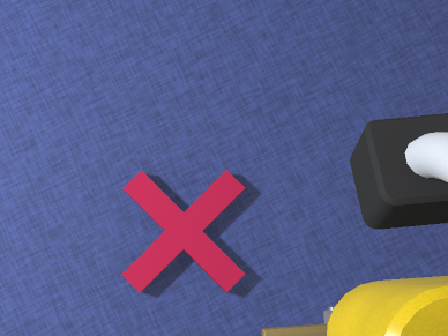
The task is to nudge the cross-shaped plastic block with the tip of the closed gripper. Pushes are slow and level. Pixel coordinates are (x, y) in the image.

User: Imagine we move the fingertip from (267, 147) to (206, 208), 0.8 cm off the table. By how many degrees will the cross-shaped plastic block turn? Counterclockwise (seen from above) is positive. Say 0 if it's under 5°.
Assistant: 0
